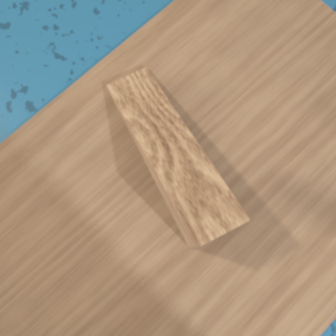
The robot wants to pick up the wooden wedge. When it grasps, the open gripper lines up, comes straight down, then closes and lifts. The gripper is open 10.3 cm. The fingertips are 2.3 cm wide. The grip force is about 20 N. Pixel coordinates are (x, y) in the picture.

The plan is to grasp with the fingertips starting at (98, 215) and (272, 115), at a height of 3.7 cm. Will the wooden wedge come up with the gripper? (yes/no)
no
